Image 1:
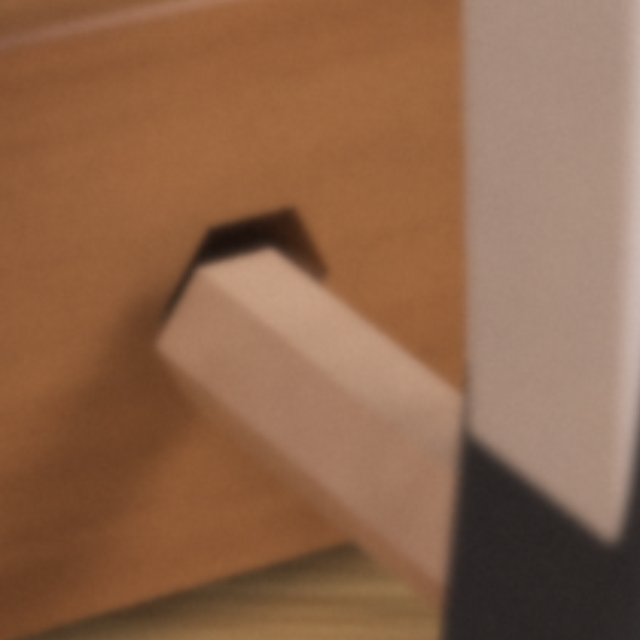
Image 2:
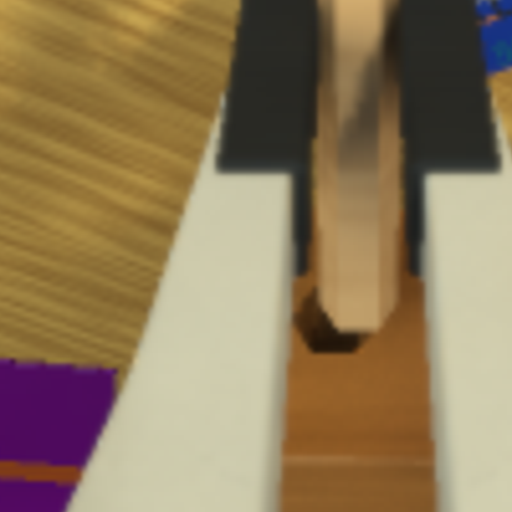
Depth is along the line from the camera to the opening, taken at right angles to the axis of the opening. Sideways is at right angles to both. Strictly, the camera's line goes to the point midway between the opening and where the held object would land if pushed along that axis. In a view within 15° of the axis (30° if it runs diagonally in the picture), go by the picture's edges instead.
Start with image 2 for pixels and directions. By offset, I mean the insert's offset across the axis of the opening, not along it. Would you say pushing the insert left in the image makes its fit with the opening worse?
No
